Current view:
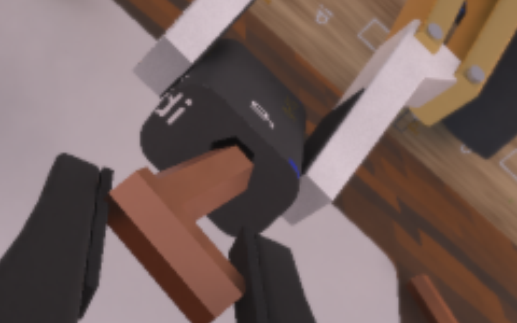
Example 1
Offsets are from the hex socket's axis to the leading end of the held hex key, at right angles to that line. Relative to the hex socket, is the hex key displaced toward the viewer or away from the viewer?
Toward the viewer
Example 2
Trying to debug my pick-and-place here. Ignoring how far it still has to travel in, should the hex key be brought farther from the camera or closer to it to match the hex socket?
Farther
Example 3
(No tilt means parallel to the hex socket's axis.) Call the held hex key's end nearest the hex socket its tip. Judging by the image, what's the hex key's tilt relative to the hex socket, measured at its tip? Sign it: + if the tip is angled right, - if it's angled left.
11°
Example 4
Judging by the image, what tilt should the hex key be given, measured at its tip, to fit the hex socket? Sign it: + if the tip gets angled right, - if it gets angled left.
-11°
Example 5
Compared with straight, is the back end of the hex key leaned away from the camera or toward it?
Toward the camera
